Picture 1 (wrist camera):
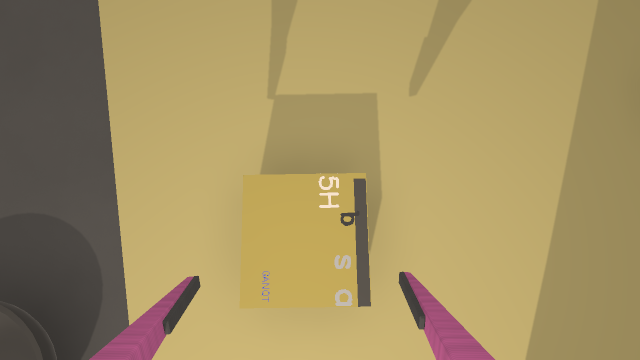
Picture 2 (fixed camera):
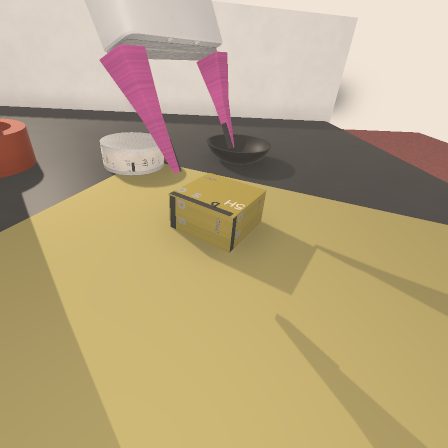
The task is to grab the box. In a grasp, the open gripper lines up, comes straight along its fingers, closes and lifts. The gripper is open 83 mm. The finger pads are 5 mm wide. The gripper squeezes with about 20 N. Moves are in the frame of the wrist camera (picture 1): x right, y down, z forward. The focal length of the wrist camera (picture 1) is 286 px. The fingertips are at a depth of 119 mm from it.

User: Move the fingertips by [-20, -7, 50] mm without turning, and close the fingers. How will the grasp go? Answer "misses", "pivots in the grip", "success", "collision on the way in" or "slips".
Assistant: collision on the way in

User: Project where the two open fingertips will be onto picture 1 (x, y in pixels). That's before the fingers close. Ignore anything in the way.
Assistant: [202, 239] and [341, 237]

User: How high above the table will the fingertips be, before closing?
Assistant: 17 mm

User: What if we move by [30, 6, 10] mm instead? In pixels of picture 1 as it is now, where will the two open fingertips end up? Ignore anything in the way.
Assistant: [276, 287] and [459, 283]

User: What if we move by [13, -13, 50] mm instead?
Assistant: [257, 229] and [397, 227]

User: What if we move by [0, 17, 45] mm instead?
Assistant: [232, 283] and [377, 280]

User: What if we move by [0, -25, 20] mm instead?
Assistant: [217, 215] and [387, 212]

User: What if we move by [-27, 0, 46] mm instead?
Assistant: [185, 252] and [329, 250]

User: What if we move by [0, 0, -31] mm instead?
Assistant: [157, 316] and [426, 311]

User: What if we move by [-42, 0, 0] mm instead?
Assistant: [99, 280] and [297, 276]

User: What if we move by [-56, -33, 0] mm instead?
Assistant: [66, 202] and [264, 198]
